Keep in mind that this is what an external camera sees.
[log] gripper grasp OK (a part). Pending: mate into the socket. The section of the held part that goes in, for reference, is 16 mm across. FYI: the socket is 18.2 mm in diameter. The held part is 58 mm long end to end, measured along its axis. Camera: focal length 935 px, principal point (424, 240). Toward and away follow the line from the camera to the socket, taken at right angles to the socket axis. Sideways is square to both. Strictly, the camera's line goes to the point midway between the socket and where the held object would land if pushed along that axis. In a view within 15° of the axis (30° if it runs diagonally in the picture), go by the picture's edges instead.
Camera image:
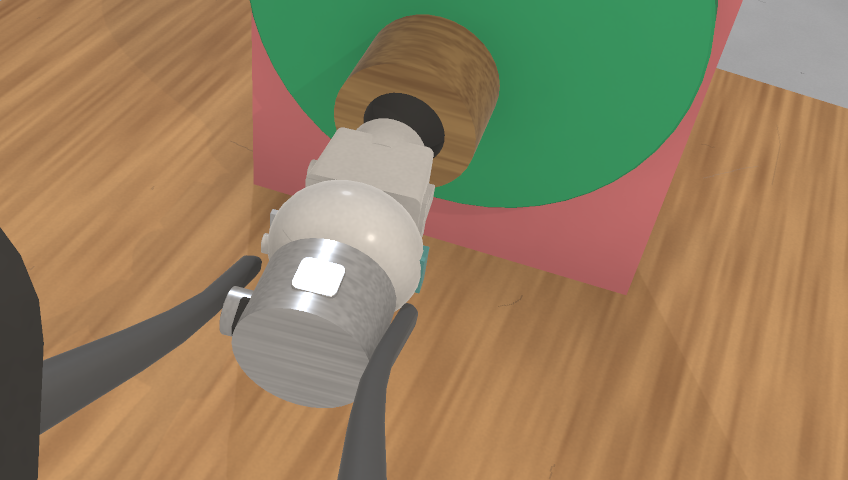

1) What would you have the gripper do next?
Swing the part's rear end 4 degrees left and 2 degrees away from the camera, pivoting on its tip. Shift the part 1 mm away from the camera. Then guide it straight in.
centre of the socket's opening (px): (403, 129)
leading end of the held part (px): (389, 149)
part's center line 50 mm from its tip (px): (316, 322)
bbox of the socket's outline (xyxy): [363, 92, 444, 164]
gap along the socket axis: 9 mm
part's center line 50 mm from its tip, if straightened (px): (294, 320)
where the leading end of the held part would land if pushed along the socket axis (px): (403, 124)
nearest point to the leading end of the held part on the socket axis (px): (389, 154)
